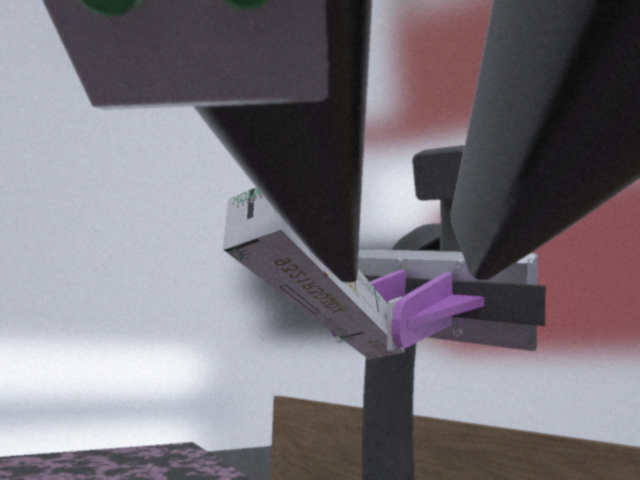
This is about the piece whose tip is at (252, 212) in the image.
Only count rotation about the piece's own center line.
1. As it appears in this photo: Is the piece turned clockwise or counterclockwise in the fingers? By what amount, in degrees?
20° counterclockwise
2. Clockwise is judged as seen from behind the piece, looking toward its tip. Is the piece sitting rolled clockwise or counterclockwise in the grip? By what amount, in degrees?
20° clockwise
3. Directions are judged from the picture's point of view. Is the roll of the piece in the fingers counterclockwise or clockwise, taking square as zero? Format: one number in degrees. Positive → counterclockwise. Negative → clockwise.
20
